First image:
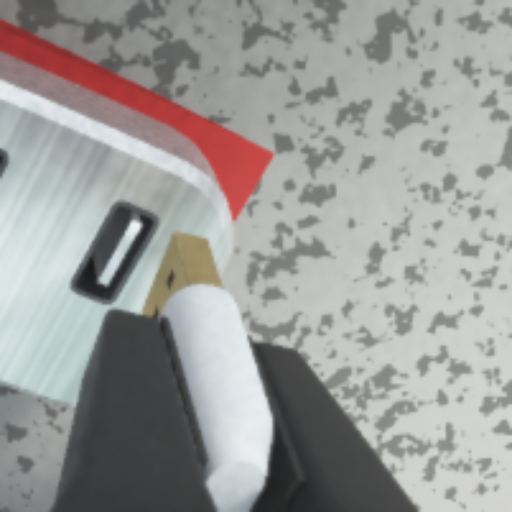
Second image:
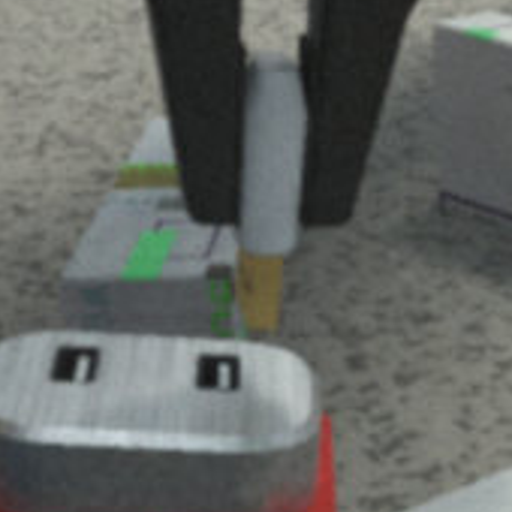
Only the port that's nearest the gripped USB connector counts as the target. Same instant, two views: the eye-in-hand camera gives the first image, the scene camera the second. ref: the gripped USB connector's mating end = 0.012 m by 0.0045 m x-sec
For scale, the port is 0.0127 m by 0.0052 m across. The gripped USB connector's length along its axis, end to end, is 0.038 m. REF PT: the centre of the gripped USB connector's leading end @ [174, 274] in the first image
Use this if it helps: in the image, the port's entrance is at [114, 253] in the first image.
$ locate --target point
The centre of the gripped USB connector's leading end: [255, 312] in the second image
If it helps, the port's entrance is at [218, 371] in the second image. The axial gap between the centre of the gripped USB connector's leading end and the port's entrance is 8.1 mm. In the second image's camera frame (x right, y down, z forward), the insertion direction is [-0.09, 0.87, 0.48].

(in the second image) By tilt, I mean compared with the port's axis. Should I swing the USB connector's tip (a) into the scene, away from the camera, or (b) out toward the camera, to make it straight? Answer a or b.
b
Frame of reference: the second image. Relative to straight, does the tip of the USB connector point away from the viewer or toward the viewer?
away
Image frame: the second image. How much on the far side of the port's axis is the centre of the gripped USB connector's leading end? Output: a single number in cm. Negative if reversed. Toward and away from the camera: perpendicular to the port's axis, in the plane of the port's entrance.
0.4
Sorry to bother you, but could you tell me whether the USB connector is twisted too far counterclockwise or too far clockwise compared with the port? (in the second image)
Counterclockwise
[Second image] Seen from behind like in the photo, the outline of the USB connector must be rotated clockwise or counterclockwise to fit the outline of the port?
clockwise
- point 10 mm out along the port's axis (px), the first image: [123, 293]
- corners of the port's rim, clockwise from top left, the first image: [119, 204], [155, 220], [109, 301], [73, 286]
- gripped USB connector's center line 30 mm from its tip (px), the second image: [270, 116]
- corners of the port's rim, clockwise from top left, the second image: [201, 354], [236, 356], [235, 389], [199, 387]
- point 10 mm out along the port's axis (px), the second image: [220, 307]
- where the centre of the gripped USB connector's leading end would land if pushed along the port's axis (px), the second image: [253, 363]
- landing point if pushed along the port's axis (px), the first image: [163, 244]
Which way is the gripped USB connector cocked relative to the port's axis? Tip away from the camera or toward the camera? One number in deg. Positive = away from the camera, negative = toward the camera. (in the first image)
-4
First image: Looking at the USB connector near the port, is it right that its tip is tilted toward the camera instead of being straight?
Yes
